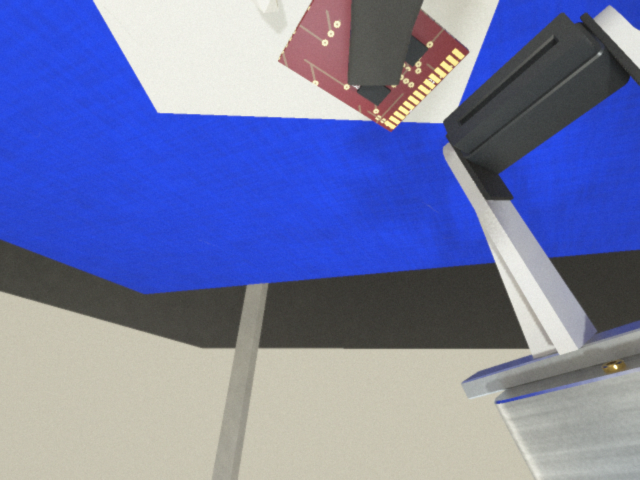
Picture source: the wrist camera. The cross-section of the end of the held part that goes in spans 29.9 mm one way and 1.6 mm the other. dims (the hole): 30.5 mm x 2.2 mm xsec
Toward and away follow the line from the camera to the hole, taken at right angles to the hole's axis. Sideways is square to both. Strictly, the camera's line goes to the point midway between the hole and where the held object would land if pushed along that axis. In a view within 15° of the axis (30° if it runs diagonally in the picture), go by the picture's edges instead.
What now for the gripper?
Tilt the held part's rear end 7 deg nearer to the camera, pivoting on its leading end. Shift the held part 13 mm toward the top of the picture and 4 mm nearer to the camera. Then guide it straight in.
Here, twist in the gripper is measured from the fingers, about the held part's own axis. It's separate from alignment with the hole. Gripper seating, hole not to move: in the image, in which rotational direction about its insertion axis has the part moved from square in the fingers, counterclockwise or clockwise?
Counterclockwise
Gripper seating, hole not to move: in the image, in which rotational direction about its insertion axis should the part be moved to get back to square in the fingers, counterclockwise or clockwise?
Clockwise
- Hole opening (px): [502, 85]
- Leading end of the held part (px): [426, 94]
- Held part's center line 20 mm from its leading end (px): [372, 55]
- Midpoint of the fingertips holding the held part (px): [372, 65]
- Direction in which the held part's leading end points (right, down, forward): [0.83, 0.34, 0.44]
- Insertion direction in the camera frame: [0.82, 0.24, 0.51]
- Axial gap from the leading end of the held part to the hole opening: 17 mm
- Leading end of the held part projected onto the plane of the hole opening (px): [464, 119]
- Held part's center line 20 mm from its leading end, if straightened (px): [374, 60]
